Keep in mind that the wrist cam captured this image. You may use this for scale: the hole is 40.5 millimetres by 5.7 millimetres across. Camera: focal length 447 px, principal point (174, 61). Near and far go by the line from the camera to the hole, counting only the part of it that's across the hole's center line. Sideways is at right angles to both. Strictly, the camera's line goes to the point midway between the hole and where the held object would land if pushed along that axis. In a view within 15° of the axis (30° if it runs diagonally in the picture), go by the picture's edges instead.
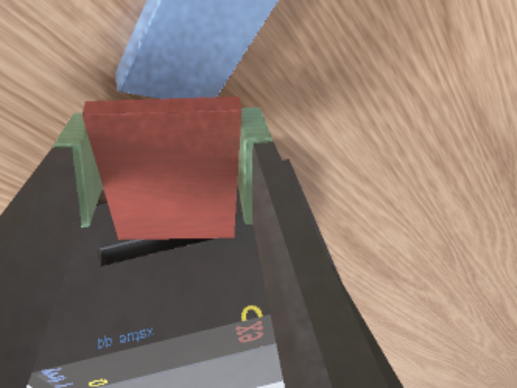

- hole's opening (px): (156, 243)
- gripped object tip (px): (176, 232)
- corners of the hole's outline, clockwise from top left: (100, 249), (209, 222), (213, 237), (100, 265)
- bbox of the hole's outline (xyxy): [100, 222, 213, 265]
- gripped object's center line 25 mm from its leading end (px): (171, 192)
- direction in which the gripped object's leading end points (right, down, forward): [0.06, 0.74, 0.67]
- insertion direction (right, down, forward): [0.17, 0.72, 0.67]
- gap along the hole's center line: 4 mm
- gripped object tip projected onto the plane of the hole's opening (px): (178, 237)
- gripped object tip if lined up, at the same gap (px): (153, 238)
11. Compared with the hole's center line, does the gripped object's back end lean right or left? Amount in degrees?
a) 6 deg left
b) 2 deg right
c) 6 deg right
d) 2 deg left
c
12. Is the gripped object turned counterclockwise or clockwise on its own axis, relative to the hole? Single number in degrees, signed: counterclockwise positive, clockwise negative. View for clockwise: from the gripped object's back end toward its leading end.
-10
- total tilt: 6 deg
